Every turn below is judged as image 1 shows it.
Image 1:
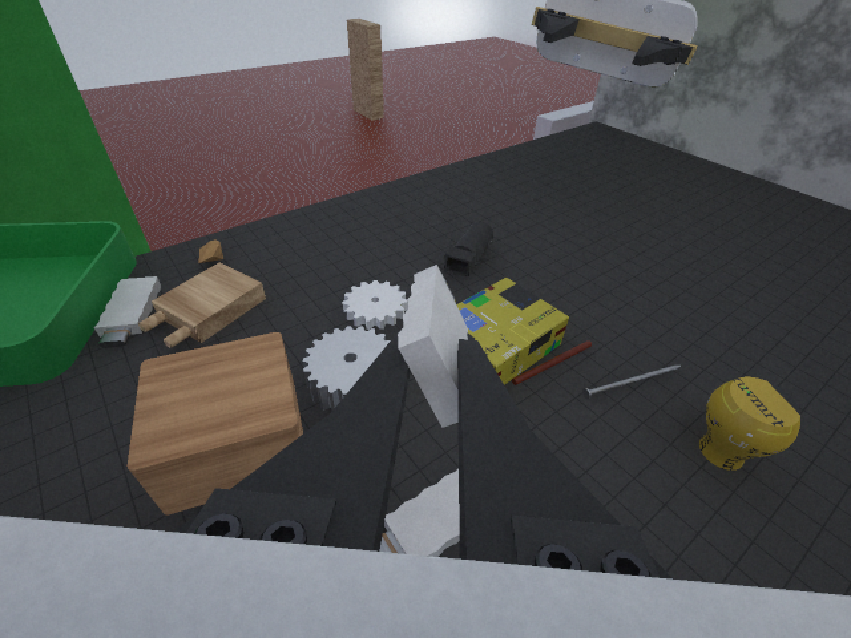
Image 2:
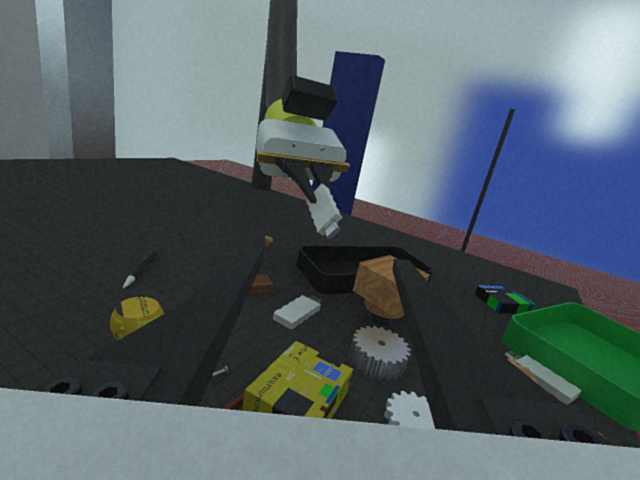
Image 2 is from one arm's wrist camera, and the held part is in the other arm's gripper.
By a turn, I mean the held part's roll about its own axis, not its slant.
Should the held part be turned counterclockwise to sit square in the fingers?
no
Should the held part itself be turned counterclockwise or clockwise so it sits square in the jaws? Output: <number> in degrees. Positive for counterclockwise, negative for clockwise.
-29
